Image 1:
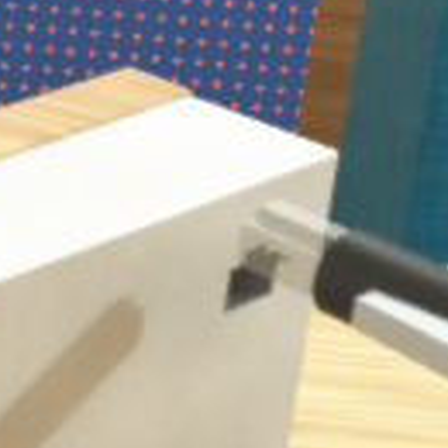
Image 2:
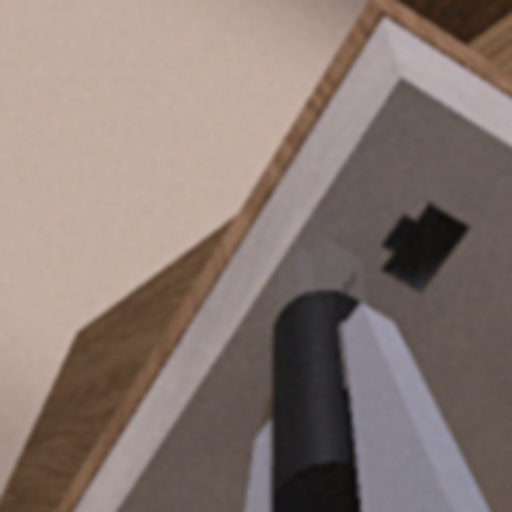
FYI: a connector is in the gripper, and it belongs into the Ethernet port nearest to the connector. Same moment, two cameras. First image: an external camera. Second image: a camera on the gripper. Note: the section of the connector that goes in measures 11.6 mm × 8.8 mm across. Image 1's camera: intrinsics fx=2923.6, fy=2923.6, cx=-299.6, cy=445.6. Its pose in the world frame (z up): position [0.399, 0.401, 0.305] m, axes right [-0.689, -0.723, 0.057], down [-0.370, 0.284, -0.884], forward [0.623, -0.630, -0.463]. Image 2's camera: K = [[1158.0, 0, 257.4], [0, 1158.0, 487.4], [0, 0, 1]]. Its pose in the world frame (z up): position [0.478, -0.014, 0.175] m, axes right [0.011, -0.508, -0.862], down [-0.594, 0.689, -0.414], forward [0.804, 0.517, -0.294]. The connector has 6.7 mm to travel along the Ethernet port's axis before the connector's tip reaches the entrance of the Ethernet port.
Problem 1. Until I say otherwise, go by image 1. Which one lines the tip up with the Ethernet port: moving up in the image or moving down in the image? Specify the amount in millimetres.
Down, 7.2 mm
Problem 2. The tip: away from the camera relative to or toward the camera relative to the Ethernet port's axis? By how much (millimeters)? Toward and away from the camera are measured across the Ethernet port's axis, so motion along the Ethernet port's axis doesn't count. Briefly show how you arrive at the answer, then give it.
Image 1: tip at x=261, y=235, Ethernet port at x=251, y=281
Image 2: tip at x=320, y=277, Ethernet port at x=425, y=248
Let g be the gap along the axis, d the offset away from image 1's camera, and s the offset downward in image 1
s ≈ -7.2 mm
In image 1 it looks -1.3 mm out along the axis: 0.86 g + 0.5 d = -1.3
In image 2 it looks -15.5 mm across the axis (right is positive): 0.96 d + 0.27 s = -15.5
Solving: g = 6.7 mm, d = -14.1 mm
Answer: Toward, 14.1 mm
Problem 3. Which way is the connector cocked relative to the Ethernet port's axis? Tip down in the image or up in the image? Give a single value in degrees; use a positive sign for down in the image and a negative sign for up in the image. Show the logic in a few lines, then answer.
Tip at x=261, y=235
30 mm back along its center line: x=420, y=307
If it were straight, that would be at x=426, y=301
The difference has a component of 7.8 px down in the image
At about 6.87 px/mm, that's 7.8 / 6.87 = 1.1 mm
Its tail end leans asin(1.1 / 30) = 2° that way, so its tip points up in the image
Answer: -2
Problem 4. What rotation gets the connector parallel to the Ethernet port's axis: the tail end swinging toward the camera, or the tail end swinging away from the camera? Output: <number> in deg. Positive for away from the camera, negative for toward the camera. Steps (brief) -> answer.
If it were straight, the connector would be seen about 60° from end-on
It's seen about 58° from end-on
Its tail end leans 60 - 58 = 2° toward the camera, so its tip points away from the camera
Answer: 2
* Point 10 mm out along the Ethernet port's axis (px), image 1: x=302, y=302
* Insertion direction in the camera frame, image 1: [-0.69, -0.37, 0.62]
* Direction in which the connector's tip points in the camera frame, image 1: [-0.66, -0.40, 0.64]
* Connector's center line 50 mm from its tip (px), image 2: x=332, y=498
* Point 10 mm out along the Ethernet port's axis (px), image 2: x=432, y=279
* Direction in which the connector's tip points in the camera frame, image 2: [0.01, -0.63, 0.78]
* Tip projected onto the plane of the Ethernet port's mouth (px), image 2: x=319, y=257
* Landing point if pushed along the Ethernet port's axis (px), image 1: x=226, y=221
